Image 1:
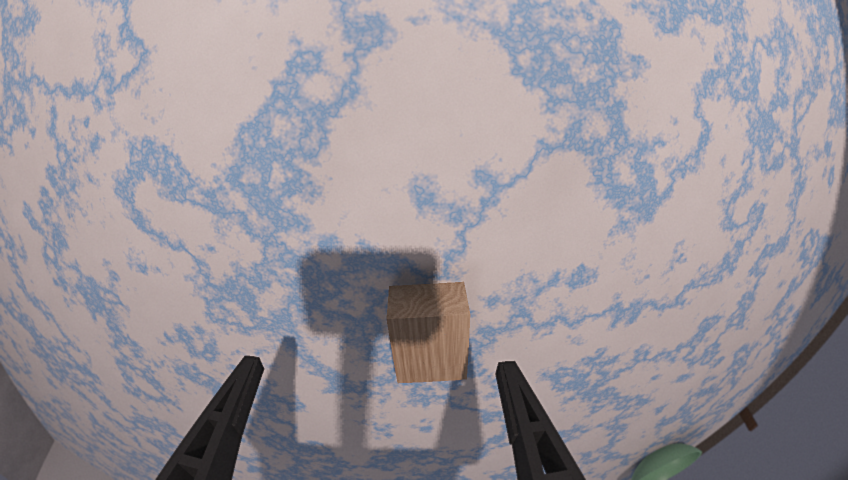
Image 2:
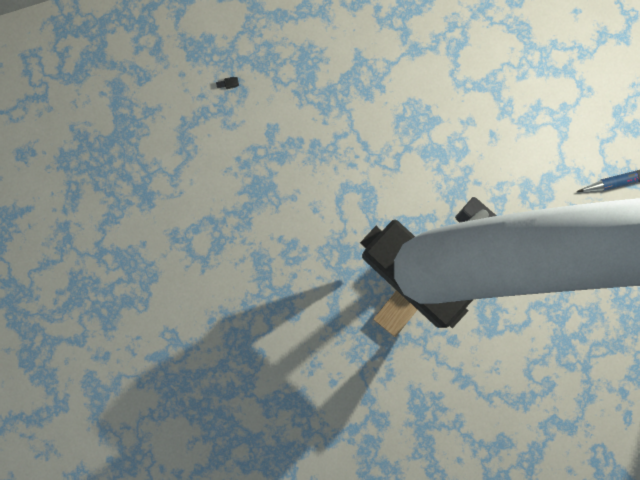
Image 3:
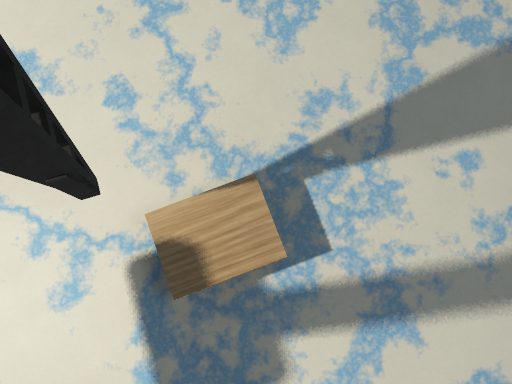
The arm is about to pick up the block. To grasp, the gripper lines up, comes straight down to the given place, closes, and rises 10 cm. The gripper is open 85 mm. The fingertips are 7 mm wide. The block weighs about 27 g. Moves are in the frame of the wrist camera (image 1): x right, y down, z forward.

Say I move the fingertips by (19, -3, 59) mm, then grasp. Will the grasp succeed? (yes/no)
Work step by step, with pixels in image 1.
Open fingertips: (345, 323) and (510, 322)
Their height above the table: 11 mm
Way in: clear.
The fingers overlap it by 13 mm from their tips.
Width at the pads: 37 mm
Once gripped, the pads press on it head-on.
Weight: about 27 g
Center of mass: (429, 335), 7 mm horizontally from the middle of where it's gripped
The pads can hold that.
Answer: yes

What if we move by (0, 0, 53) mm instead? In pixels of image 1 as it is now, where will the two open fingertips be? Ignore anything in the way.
(306, 329) and (475, 331)

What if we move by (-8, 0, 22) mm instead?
(267, 344) and (467, 349)

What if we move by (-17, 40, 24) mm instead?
(262, 421) and (443, 430)

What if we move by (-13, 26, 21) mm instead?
(263, 397) and (454, 406)
